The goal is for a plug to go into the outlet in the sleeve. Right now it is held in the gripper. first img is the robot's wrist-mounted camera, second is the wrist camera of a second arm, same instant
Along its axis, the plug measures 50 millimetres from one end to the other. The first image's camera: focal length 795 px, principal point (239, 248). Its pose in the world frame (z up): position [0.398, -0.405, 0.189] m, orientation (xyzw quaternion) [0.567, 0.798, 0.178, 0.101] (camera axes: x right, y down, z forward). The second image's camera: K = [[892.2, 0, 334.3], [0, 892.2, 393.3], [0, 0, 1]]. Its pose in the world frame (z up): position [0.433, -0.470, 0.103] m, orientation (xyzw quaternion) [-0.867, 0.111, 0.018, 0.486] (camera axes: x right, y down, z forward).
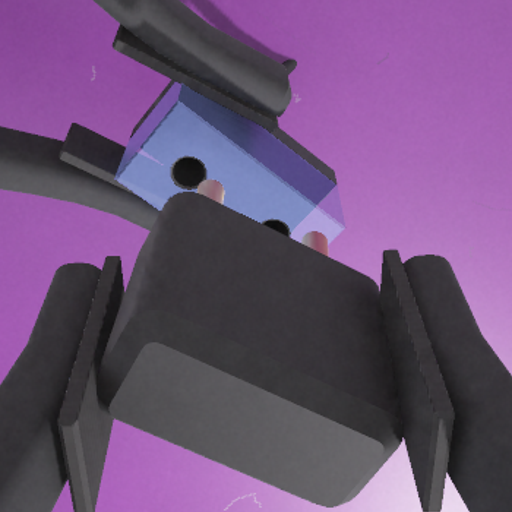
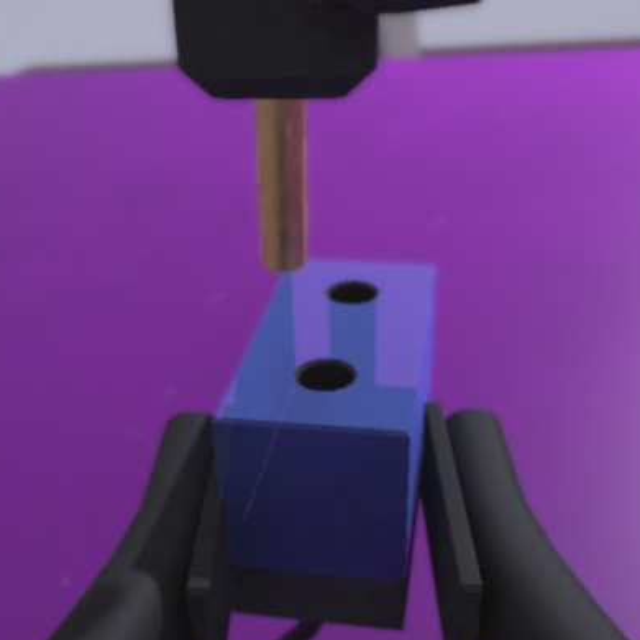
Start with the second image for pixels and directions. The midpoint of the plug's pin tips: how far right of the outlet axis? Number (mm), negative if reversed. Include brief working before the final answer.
Leading end at (284, 225), outlet at (339, 329)
Gap along the axis ≈ 10.9 mm
Pushed straight in, it lands at (289, 317)
Its miss has a component of 50.0 px left
Scale that way ≈ 9.05 px/mm
Offset = 50.0 / 9.05 = 5.5 mm
So: -5.5

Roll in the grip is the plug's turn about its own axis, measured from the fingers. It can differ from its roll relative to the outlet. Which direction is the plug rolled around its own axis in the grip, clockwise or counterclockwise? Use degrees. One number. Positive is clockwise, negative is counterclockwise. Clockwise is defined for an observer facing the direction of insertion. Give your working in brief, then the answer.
Across its leading end, its midline runs from (265, 226) to (304, 225)
Square in the fingers, that would run from (267, 230) to (302, 221)
So it's rolled about 29° clockwise
So: 29

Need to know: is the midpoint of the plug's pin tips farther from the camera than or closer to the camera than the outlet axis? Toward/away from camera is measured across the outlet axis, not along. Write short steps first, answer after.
The second image: leading end at (284, 225), outlet at (339, 329)
The first image: leading end at (263, 216), outlet at (231, 204)
Let g be the gap along the axis, d the offset away from the second image's camera, and s the offset to the right in the second image
s ≈ -5.5 mm
In the second image it looks 11.1 mm out along the axis: 0.88 g + 0.47 d + 0.02 s = 11.1
In the first image it looks 5.3 mm across the axis (right is positive): 0.91 d - 0.41 s = 5.3
Solving: g = 11.0 mm, d = 3.3 mm
So: farther

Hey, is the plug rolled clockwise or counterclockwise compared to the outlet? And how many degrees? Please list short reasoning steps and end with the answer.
Across its leading end, its midline runs from (265, 226) to (304, 225)
Matched to the outlet, that would run from (265, 224) to (304, 227)
So it's rolled about 11° counterclockwise
So: counterclockwise, 11°

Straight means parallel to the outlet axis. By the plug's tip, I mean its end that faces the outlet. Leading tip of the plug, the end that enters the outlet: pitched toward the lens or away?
Away

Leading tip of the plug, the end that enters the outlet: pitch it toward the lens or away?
Toward the lens

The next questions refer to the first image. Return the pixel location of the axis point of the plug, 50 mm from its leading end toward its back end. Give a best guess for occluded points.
(247, 429)

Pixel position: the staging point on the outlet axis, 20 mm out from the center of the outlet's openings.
(227, 262)

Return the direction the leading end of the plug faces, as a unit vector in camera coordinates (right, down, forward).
[0.06, -0.50, 0.87]

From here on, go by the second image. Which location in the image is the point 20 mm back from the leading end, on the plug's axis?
(279, 25)

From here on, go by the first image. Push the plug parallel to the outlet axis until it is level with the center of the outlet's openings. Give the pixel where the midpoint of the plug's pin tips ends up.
(263, 187)
